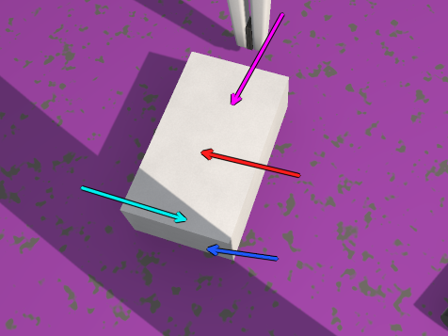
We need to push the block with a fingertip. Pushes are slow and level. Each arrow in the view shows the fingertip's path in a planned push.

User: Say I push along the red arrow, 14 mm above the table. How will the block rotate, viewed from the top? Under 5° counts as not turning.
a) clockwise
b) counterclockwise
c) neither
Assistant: c
